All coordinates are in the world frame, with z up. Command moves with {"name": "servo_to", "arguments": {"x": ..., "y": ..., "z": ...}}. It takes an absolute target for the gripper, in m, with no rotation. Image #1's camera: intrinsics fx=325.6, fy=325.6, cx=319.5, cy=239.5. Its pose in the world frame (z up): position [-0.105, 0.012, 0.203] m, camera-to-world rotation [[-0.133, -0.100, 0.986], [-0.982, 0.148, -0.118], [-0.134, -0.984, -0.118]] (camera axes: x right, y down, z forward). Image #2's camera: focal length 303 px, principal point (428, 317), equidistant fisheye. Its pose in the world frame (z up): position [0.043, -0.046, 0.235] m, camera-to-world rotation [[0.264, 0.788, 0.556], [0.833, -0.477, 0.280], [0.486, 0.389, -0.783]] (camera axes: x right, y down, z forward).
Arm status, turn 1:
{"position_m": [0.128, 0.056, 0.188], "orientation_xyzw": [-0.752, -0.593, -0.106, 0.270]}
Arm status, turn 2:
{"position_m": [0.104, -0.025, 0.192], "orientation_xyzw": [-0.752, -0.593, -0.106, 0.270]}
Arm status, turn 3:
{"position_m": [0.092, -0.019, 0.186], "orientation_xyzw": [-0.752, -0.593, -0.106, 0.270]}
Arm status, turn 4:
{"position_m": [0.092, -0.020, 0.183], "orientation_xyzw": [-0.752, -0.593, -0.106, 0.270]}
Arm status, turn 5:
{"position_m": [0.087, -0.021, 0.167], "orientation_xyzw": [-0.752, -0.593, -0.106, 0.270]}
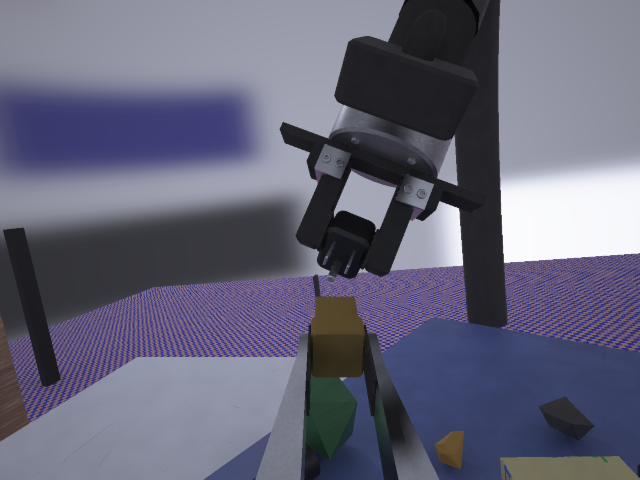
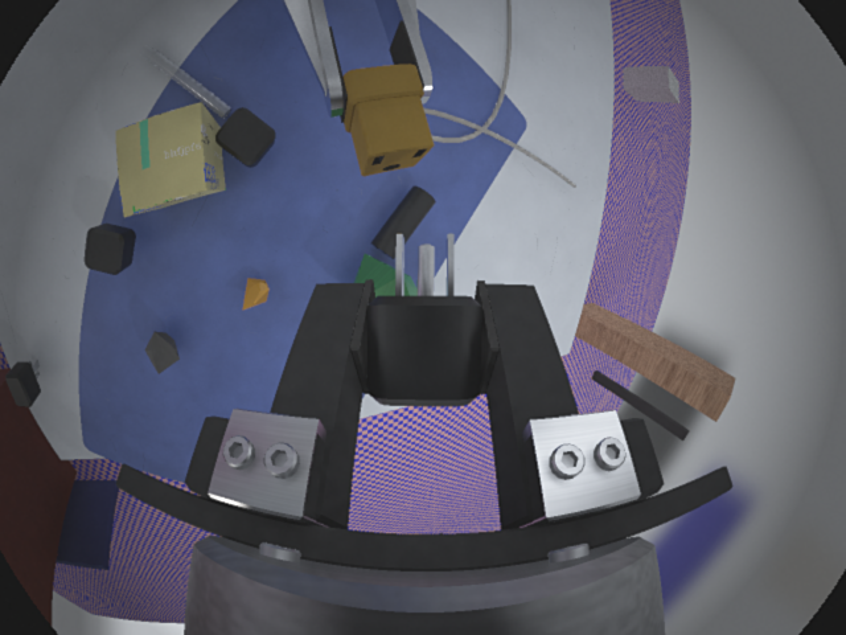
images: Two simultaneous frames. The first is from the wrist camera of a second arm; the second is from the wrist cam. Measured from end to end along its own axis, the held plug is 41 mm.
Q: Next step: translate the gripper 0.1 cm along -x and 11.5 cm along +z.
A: {"name": "servo_to", "arguments": {"x": 0.086, "y": -0.021, "z": 0.282}}

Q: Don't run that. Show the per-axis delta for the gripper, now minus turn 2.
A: [-0.017, 0.004, -0.025]

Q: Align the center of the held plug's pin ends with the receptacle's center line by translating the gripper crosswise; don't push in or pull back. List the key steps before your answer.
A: Now at [0.087, -0.021, 0.167]
Move by [0.003, 0.001, -0.009]
x: 0.087 + 0.003 = 0.090
y: -0.021 + 0.001 = -0.020
z: 0.167 - 0.009 = 0.158
Answer: {"name": "servo_to", "arguments": {"x": 0.090, "y": -0.020, "z": 0.158}}

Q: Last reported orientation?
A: [-0.752, -0.593, -0.106, 0.270]
